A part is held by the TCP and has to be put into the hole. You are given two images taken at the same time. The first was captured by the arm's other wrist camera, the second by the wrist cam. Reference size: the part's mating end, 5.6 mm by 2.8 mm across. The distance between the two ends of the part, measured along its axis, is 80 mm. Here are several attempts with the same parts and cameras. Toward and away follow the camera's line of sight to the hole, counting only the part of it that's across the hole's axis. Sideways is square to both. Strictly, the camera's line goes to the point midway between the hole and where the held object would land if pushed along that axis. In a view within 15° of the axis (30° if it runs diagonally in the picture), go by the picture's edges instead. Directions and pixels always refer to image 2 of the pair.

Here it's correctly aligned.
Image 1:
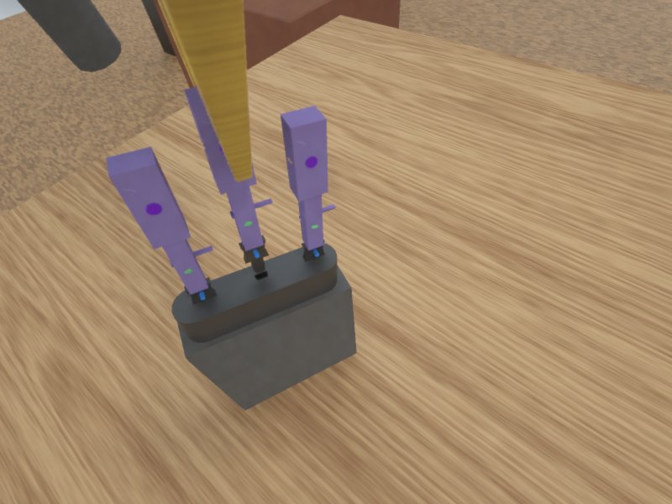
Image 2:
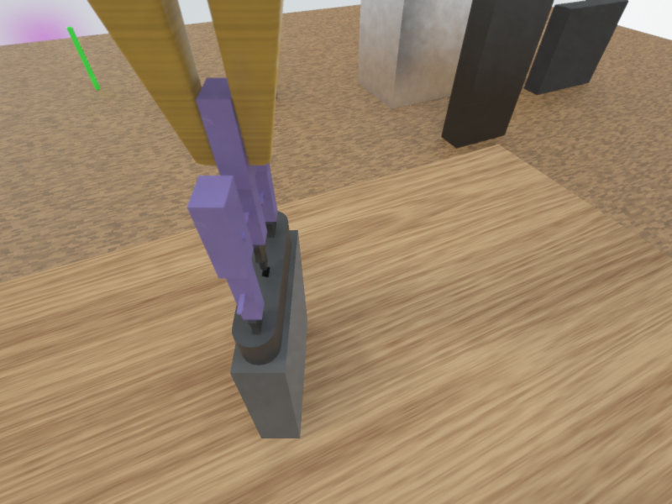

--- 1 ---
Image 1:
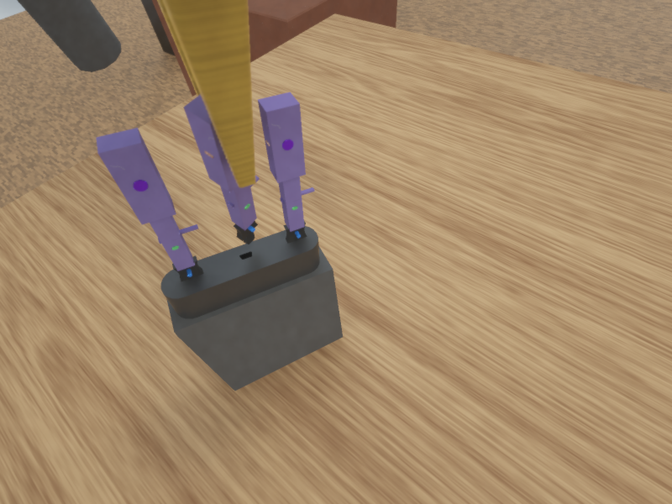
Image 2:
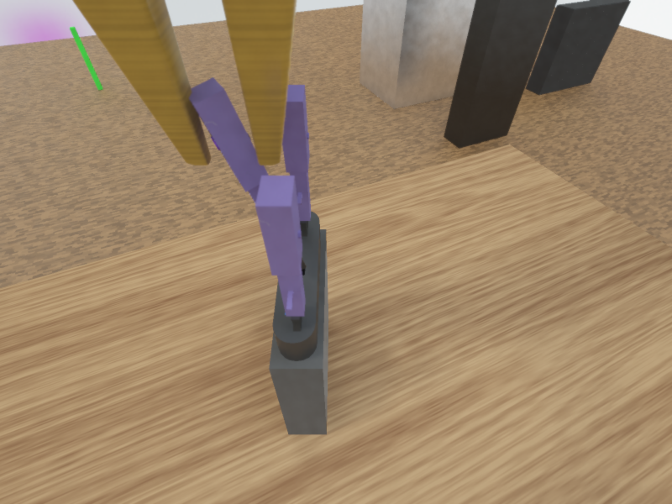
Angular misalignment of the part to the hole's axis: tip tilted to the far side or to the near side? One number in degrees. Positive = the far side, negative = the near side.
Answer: -4
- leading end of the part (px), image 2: [302, 266]
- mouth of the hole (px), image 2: [301, 269]
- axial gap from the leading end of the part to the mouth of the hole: 7.9 mm

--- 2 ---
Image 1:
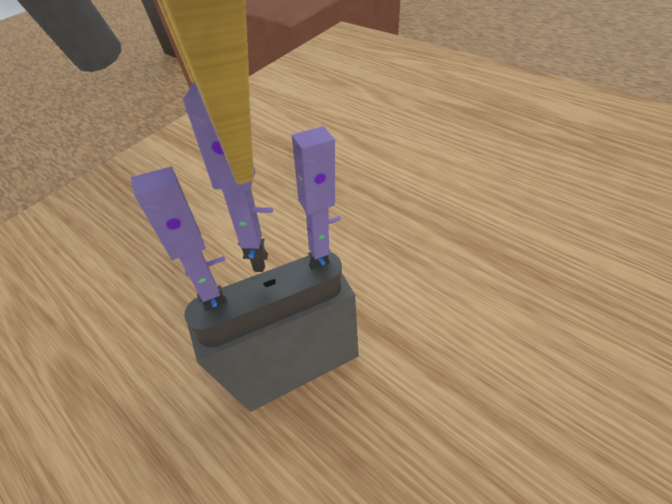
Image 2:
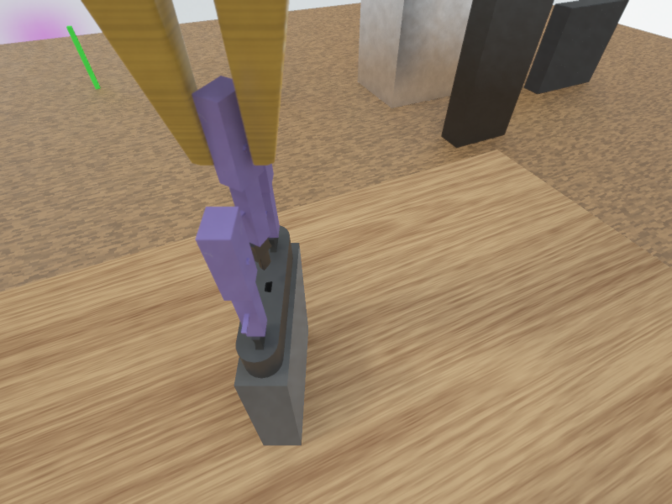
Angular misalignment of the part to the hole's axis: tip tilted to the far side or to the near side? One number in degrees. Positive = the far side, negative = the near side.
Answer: 0
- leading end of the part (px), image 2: [265, 266]
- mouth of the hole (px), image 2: [268, 286]
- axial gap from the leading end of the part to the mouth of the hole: 12.0 mm

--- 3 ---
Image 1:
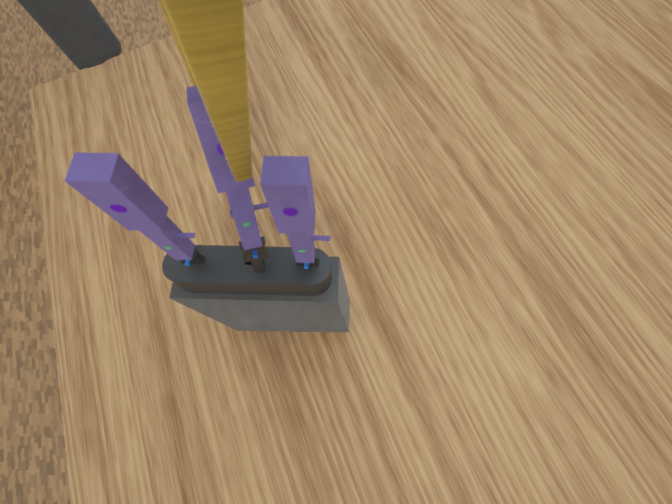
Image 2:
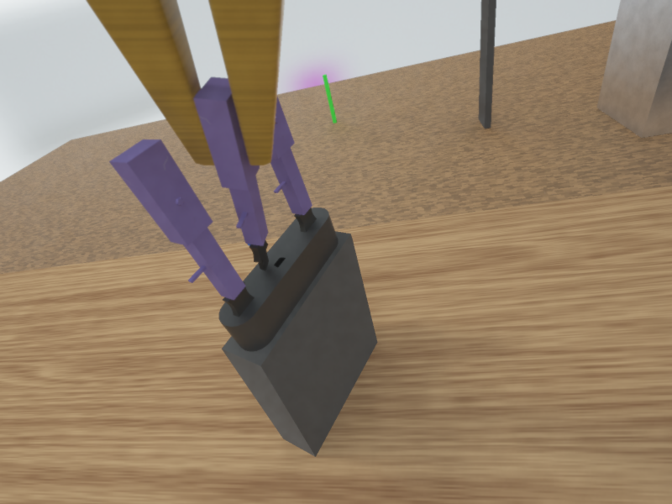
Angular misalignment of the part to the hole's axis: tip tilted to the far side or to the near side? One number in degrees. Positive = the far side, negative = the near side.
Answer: 14
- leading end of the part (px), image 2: [264, 266]
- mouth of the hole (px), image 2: [279, 262]
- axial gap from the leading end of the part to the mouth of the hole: 0.8 mm
